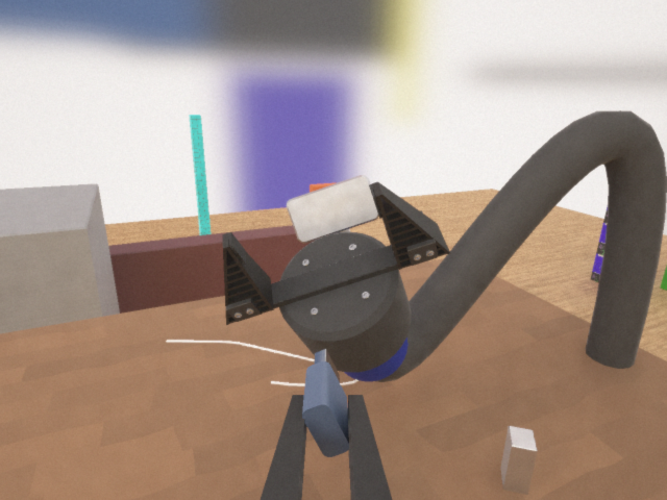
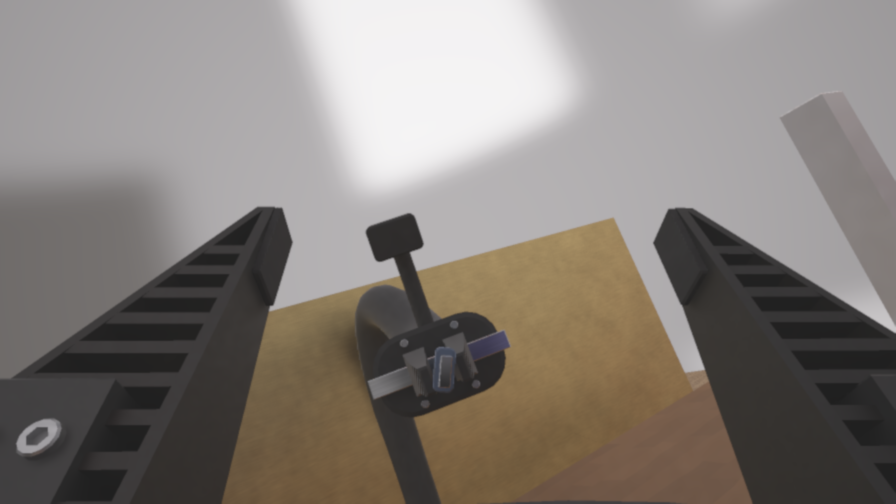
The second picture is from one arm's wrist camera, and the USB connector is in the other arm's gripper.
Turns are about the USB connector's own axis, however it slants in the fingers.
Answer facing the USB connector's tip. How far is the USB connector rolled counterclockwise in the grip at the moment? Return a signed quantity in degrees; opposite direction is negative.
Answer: -25
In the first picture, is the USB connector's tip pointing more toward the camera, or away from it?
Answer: Away
